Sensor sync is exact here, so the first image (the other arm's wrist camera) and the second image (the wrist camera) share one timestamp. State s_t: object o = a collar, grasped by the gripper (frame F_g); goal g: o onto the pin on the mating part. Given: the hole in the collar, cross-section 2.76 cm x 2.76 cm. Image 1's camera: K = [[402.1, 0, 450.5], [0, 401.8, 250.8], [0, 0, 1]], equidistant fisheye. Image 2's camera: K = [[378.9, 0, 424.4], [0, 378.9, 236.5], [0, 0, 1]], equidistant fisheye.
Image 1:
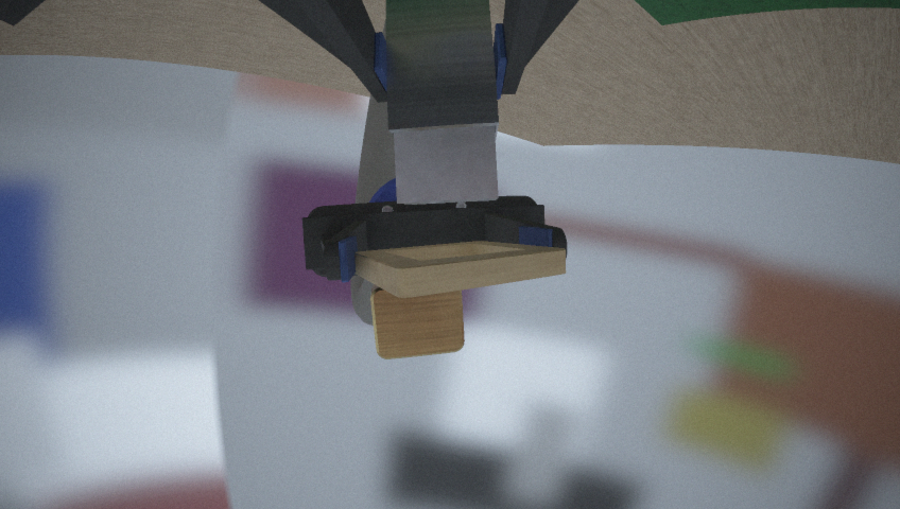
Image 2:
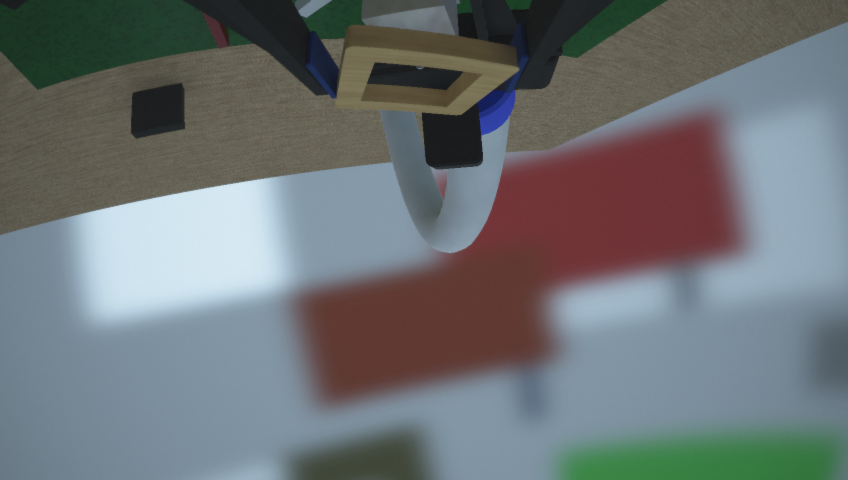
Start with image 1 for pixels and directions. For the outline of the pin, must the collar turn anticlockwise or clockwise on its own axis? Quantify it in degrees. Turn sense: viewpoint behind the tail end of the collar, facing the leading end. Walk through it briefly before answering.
Across its leading end, its midline runs from x=370, y=258 to x=518, y=243
Matched to the pin, that would run from x=370, y=254 to x=533, y=247
So it's rolled about 31° clockwise
So: anticlockwise, 31°

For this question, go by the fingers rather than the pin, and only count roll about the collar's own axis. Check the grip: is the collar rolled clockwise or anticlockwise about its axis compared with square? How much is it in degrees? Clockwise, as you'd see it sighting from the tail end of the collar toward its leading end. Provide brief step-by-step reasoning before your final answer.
Across its leading end, its midline runs from x=370, y=258 to x=518, y=243
Square in the fingers, that would run from x=367, y=255 to x=529, y=245
So it's rolled about 19° clockwise
So: clockwise, 19°

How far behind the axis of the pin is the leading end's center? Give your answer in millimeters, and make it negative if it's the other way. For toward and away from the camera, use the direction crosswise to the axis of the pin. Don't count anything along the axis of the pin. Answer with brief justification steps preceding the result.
Image 1: leading end at x=450, y=250, pin at x=451, y=201
Image 2: leading end at x=416, y=68, pin at x=413, y=31
Let g be the gap along the axis, d the offset away from image 1's camera, and s the offset to the right in image 1
s ≈ -0.8 mm
In image 1 it looks 12.6 mm out along the axis: 1.0 g + 0.03 d = 12.6
In image 2 it looks 10.6 mm out along the axis: 0.86 g - 0.5 d + 0.1 s = 10.6
Solving: g = 12.6 mm, d = 0.3 mm
So: +0.3

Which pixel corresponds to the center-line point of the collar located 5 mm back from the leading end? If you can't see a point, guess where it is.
x=451, y=269

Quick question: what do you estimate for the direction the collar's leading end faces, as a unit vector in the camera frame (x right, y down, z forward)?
[-0.05, -0.99, -0.10]

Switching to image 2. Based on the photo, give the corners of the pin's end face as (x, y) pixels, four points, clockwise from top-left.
x=361, y=19, x=444, y=5, x=459, y=44, x=389, y=53

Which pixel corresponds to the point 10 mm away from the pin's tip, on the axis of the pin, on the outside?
x=413, y=61

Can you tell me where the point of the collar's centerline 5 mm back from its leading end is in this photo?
x=416, y=84

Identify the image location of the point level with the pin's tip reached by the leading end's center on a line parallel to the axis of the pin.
x=415, y=31

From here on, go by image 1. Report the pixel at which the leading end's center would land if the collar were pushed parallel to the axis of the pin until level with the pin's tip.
x=448, y=201
